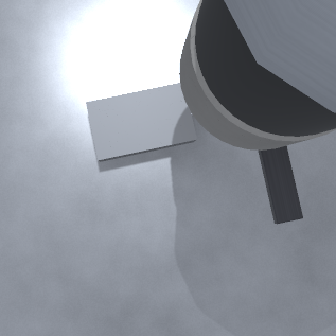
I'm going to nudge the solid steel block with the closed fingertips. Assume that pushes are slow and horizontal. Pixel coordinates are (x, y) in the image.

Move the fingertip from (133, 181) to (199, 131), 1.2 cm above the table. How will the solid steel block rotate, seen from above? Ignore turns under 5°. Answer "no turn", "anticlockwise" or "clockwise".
anticlockwise
